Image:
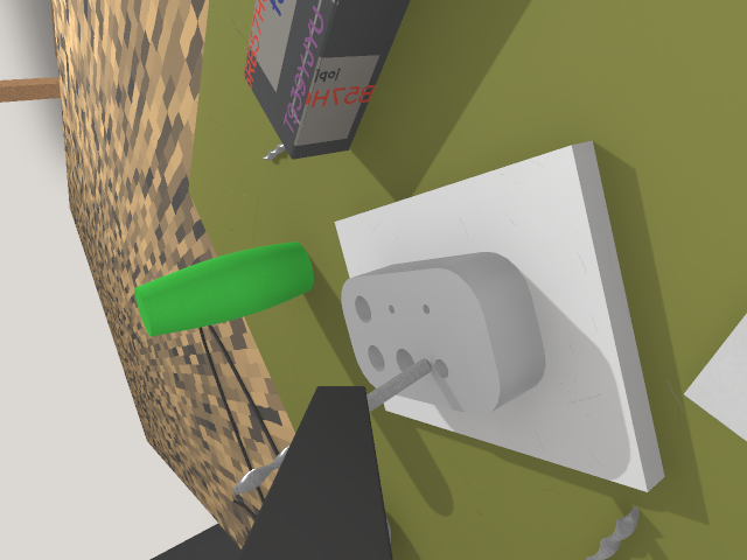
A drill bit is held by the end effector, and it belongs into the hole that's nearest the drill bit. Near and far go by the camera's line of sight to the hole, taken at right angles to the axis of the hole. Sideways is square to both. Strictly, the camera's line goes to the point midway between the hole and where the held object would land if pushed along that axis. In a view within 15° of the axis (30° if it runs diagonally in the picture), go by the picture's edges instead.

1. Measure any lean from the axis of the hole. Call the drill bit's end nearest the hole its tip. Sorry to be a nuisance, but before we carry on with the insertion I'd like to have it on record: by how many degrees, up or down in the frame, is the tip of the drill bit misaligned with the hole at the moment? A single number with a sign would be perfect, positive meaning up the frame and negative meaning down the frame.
+7°
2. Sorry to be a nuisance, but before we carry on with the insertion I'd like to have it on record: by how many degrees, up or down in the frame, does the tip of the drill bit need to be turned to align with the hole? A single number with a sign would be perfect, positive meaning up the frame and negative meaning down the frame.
-7°
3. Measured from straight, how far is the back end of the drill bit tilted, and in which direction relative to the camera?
15°, away from the camera
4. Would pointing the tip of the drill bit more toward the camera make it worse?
Yes
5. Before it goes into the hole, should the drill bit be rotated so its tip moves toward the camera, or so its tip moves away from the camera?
It should be rotated so its tip moves away from the camera.
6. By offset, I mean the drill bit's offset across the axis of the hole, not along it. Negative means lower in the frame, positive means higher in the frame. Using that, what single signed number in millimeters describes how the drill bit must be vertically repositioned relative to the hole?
-2.2 mm
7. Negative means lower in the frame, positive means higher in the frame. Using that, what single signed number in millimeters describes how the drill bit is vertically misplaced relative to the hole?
+2.2 mm
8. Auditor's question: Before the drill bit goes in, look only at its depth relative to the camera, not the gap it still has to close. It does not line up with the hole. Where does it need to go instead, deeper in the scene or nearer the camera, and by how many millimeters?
Nearer the camera, 3.4 mm
